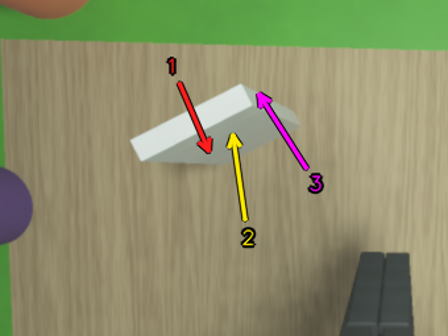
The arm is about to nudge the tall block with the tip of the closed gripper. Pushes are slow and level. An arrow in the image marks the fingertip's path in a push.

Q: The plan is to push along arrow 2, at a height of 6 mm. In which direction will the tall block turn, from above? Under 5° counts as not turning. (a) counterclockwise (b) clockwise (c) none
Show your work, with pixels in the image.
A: The push goes from [245, 219] to [233, 135].
In the image, it goes mostly up.
The center of mass is at [231, 132]. Projected to the push's height, it's at [256, 137].
The push's line passes left of the center of mass.
Pushing up, left of the center of mass, turns it clockwise.
Answer: b
